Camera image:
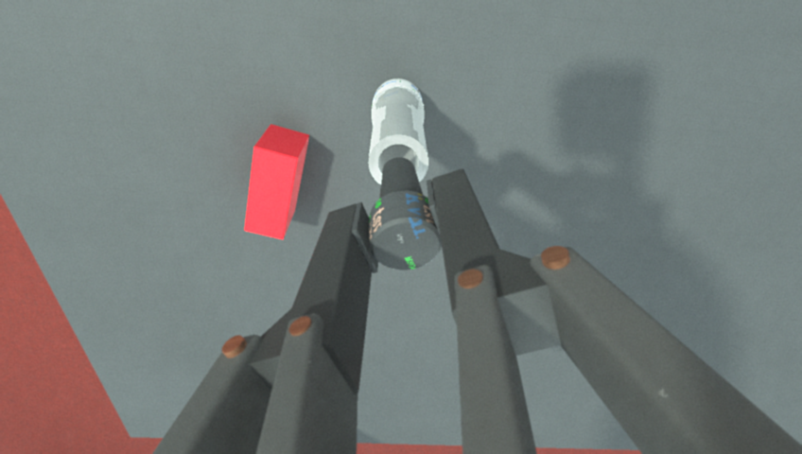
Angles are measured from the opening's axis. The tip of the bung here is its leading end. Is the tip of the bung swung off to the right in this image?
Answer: No.

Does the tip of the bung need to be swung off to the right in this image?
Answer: Yes.

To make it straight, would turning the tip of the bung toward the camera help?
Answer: No
